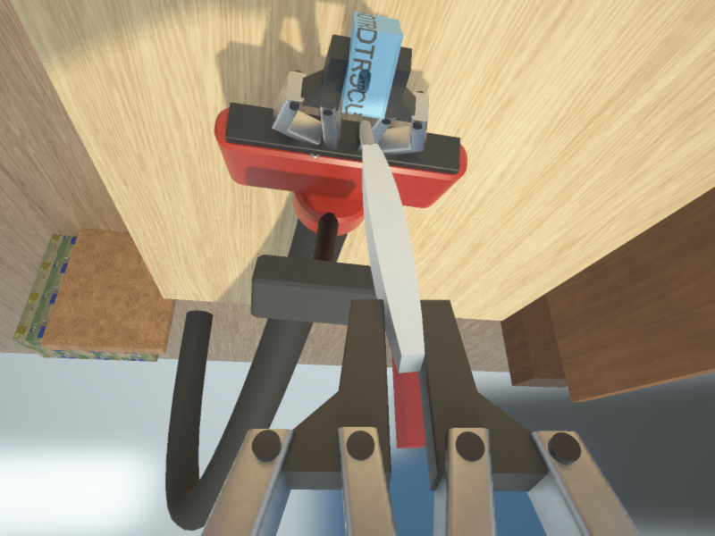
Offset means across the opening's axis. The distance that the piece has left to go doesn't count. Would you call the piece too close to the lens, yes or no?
No
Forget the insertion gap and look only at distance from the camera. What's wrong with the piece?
Too far from the camera.
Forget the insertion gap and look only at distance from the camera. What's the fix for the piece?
Move it toward the camera.
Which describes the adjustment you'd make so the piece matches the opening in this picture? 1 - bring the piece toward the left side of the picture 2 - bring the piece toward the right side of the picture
2
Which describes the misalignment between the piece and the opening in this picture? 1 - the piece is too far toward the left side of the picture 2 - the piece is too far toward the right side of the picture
1
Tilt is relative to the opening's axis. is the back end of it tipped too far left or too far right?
right
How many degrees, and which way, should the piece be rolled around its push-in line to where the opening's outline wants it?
10° clockwise.
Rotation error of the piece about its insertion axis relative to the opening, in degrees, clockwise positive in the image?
-10
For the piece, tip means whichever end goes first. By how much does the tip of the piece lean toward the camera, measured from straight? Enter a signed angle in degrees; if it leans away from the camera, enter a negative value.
4°
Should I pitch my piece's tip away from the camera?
Yes.
